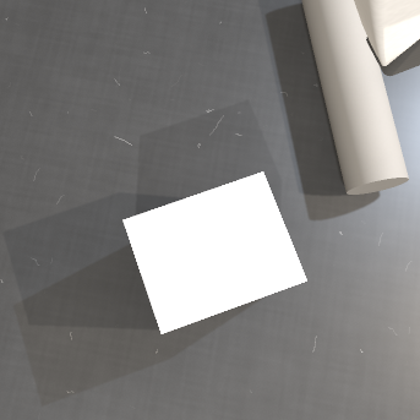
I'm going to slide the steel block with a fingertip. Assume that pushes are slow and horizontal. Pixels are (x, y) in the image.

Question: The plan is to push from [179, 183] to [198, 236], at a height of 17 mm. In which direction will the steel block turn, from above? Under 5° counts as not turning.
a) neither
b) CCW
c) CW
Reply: a
